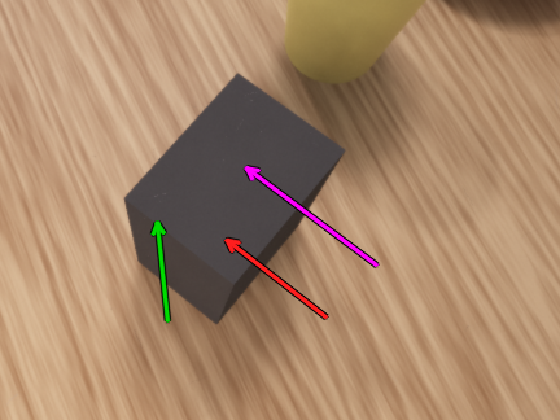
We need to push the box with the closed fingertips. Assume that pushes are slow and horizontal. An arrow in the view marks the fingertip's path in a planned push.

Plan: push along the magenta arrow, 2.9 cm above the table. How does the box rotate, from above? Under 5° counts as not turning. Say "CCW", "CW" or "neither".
CCW

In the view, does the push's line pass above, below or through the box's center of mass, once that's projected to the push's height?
Above it

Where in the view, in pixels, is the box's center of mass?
(225, 214)

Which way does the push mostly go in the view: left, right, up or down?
left

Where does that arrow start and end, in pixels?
From (376, 264) to (247, 168)
